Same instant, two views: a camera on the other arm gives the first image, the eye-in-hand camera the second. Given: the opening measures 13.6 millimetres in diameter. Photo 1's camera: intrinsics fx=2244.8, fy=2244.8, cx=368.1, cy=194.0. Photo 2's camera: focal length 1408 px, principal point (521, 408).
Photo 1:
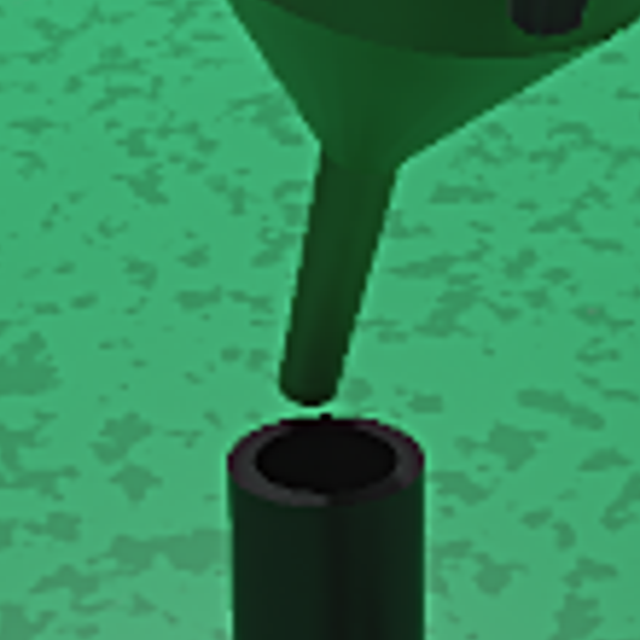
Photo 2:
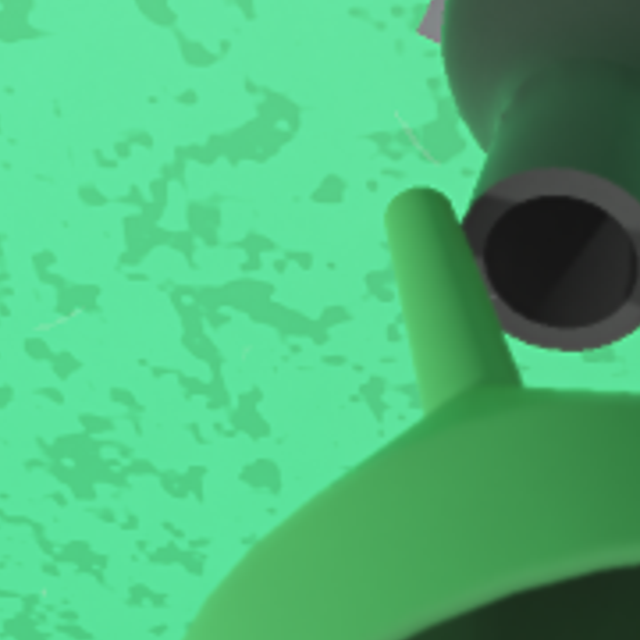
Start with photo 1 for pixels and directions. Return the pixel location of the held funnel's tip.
(307, 385)
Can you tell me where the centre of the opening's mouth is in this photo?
(326, 458)
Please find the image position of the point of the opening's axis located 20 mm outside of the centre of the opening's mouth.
(323, 261)
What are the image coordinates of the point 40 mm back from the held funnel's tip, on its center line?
(382, 59)
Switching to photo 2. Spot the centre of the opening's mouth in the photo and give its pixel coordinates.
(560, 264)
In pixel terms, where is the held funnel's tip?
(419, 218)
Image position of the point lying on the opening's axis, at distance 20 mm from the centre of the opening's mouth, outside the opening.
(524, 403)
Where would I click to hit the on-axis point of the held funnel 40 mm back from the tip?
(511, 525)
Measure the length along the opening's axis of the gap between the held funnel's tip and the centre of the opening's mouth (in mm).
1.5 mm
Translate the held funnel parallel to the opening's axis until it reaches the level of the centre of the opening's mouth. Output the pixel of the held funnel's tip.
(423, 209)
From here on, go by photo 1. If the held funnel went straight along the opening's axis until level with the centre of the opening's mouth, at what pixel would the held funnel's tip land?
(307, 399)
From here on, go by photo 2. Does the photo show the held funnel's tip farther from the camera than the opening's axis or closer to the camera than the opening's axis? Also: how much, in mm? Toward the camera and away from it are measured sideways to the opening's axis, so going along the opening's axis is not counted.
Closer, 0.7 mm
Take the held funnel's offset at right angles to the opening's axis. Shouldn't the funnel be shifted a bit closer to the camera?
No
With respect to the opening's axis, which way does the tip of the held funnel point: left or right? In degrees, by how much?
Left, 19°
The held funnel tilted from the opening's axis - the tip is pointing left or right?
Left
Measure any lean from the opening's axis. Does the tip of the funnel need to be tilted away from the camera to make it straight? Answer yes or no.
no
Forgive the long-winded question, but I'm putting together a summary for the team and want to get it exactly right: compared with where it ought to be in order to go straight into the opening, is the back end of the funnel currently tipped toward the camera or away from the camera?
Toward
